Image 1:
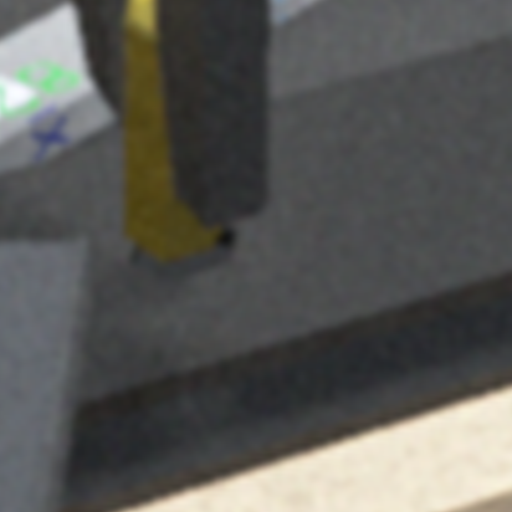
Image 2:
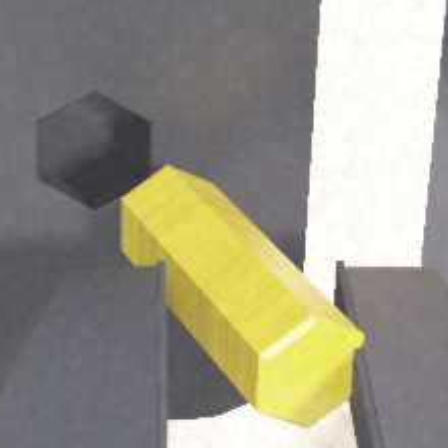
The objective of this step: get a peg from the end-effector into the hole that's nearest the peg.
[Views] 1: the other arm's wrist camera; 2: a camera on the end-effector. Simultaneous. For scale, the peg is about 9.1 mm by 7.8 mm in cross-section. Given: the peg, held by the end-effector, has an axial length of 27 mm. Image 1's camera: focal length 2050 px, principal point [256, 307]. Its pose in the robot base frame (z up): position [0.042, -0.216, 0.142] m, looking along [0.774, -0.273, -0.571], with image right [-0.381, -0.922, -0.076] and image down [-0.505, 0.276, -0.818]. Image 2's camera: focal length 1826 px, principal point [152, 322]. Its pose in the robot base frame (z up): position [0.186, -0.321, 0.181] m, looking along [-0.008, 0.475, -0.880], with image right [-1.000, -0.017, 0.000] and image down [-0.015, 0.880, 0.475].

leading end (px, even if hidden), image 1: [171, 225]
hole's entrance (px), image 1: [181, 244]
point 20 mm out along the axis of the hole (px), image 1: [158, 46]
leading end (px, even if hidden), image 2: [165, 214]
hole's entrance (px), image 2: [94, 154]
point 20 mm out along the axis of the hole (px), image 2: [87, 262]
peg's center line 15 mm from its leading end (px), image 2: [240, 297]
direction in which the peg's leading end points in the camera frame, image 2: [-0.37, -0.45, 0.81]
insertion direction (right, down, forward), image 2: [0.00, -0.48, 0.88]
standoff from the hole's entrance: 6.1 mm
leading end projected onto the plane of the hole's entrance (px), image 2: [164, 183]
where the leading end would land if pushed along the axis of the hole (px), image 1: [178, 284]
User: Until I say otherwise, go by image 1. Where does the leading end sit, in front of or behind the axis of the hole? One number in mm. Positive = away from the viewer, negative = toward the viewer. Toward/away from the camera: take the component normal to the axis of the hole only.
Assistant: -6.3
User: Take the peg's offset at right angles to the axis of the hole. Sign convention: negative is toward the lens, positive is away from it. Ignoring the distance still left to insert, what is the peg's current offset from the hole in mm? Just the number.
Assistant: -6.3
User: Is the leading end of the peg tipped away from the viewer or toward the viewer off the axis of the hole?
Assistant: away
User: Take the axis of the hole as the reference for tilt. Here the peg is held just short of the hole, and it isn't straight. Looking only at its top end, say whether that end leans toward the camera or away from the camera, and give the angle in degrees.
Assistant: Toward the camera, 21°
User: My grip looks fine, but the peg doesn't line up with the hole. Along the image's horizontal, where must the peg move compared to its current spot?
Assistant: To the right of it.
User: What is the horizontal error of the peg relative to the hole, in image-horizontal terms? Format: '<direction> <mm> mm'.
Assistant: left 0.7 mm
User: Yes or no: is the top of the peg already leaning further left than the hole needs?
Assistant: no
